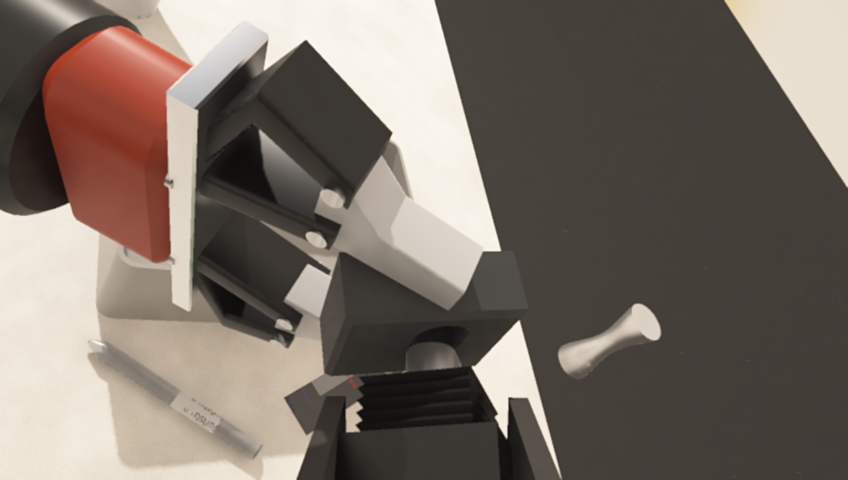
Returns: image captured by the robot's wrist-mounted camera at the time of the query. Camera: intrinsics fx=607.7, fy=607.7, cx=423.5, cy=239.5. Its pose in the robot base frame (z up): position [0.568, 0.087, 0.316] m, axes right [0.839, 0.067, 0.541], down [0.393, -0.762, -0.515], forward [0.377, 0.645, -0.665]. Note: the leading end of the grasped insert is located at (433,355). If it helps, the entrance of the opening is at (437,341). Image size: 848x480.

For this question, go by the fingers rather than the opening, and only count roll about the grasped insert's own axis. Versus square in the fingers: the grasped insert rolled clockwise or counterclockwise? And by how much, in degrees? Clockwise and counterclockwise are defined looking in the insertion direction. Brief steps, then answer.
Across its tip, its midline runs from (411,357) to (455,353)
Square in the fingers, that would run from (410,355) to (456,355)
So it's rolled about 16° counterclockwise
So: counterclockwise, 16 deg
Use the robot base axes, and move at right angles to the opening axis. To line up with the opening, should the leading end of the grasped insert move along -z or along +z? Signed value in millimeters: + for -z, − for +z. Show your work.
Move right ≈ 1.4 mm, along [0.76, 0.21, 0.61]
Move to the far side ≈ -3.8 mm, along [0.58, 0.20, -0.79]
z: 1.4 × 0.61 + -3.8 × -0.79 = 3.9 mm
So: -3.9
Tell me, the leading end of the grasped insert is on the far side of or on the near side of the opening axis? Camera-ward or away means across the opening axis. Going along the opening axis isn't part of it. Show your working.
Tip at (433,355), opening at (437,341)
Gap along the axis ≈ 1.7 mm
Pushed straight in, it lands at (432,348)
Its miss has a component of 5.7 px to the far side
Scale that way ≈ 1.49 px/mm
Offset = 5.7 / 1.49 = 3.8 mm
So: far side
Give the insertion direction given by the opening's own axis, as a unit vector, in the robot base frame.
[-0.28, 0.96, 0.03]
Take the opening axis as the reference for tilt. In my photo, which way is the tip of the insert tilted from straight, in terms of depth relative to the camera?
Away from the camera
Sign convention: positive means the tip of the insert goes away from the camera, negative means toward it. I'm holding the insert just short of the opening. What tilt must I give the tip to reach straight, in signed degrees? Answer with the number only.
-3
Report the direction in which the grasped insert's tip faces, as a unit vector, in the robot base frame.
[-0.13, 0.99, 0.08]
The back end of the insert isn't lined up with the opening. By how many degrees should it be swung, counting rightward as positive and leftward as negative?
+9°
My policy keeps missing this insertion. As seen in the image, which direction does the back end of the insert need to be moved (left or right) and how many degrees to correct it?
Right, 9 degrees
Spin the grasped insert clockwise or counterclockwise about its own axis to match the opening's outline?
clockwise
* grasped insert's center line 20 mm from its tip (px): (434,444)
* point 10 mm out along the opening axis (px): (445,385)
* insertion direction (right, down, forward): [-0.16, -0.86, 0.49]
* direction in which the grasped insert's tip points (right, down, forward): [0.00, -0.84, 0.54]
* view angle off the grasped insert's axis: 68 deg
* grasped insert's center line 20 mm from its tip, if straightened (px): (449,444)
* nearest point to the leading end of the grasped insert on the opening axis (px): (438,349)
